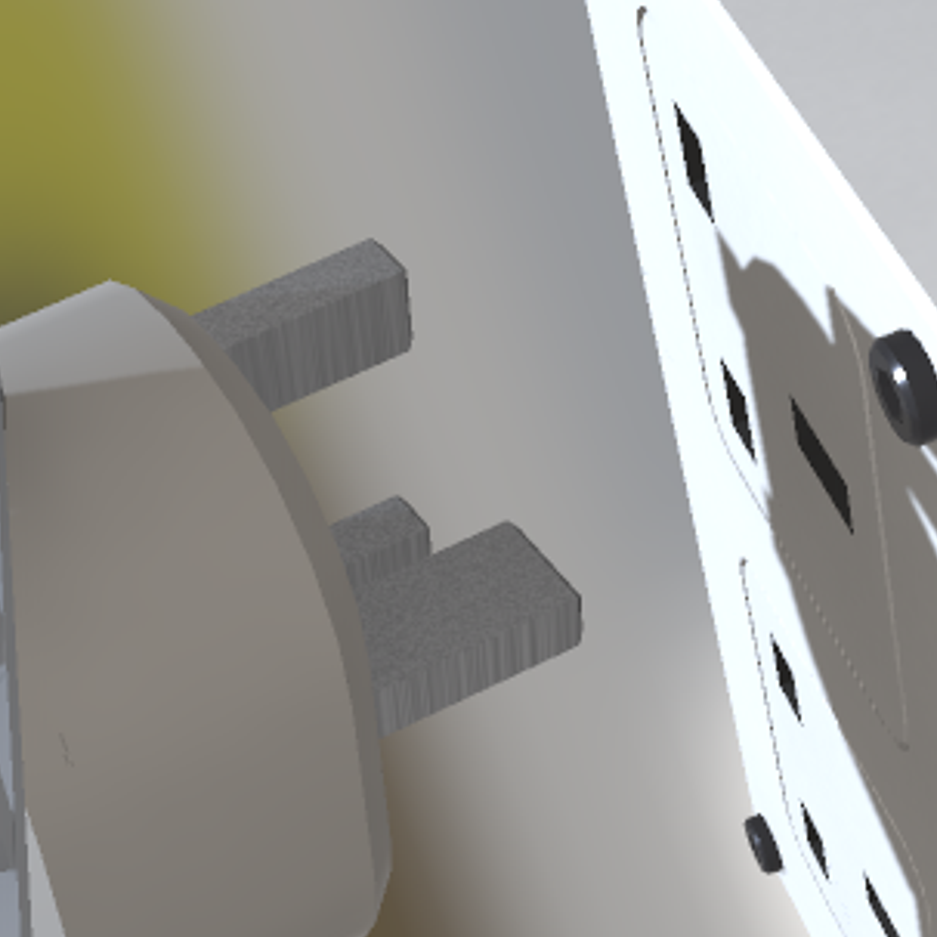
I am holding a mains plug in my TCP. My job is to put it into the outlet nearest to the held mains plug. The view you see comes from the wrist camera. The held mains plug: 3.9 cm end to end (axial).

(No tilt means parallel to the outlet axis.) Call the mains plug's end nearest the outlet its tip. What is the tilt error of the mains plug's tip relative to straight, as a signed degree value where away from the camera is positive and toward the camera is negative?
+16°

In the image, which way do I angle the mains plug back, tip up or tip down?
Tip down

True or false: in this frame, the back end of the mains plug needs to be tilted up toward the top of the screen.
True

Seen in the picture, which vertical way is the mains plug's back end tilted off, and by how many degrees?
Down, 4°

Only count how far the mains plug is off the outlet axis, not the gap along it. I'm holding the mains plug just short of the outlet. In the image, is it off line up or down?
down
